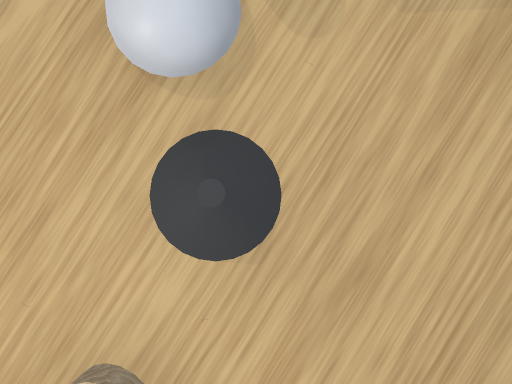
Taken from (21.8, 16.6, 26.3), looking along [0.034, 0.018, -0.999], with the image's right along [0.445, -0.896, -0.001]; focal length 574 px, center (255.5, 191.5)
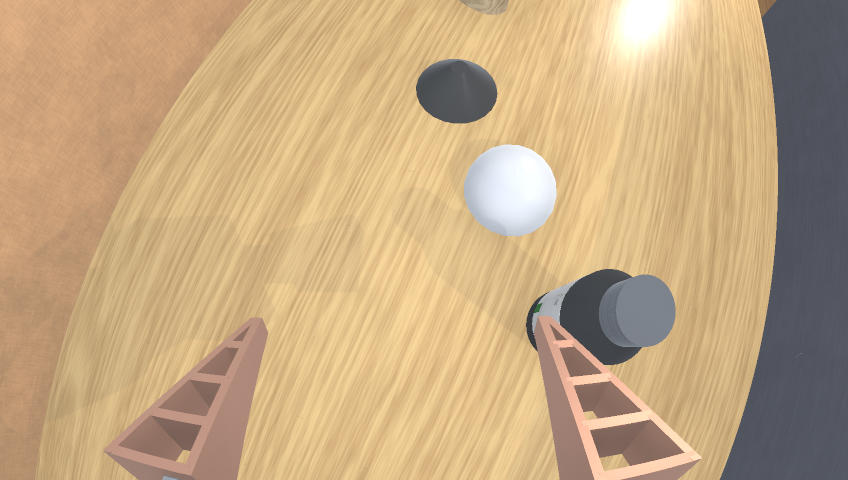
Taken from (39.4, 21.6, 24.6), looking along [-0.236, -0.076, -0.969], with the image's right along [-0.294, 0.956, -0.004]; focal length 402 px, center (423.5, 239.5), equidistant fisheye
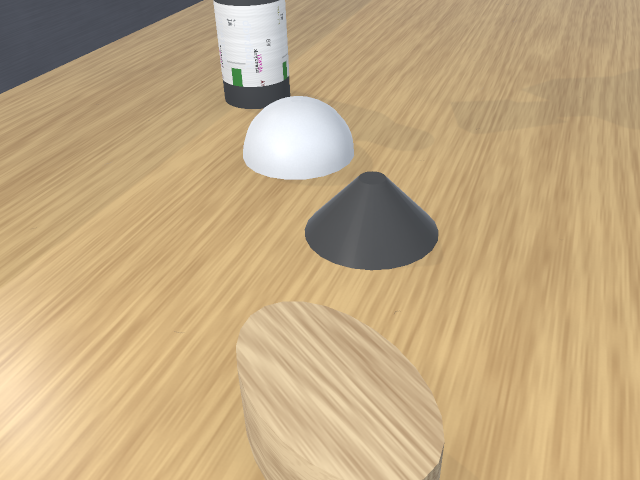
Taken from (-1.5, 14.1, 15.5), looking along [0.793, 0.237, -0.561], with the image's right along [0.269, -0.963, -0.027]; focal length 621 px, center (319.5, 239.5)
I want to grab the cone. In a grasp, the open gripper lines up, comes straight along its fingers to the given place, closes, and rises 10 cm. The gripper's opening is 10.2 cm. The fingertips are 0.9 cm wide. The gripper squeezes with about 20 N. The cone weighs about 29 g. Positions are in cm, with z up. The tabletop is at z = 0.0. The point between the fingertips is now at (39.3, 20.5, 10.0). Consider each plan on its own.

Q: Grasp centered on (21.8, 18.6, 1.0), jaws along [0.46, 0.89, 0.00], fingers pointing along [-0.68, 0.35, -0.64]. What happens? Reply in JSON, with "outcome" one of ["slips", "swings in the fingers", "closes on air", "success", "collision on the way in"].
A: {"outcome": "collision on the way in"}

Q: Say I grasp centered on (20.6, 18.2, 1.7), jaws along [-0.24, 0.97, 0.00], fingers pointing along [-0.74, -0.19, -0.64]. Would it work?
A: No.

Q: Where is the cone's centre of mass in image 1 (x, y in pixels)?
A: (214, 194)
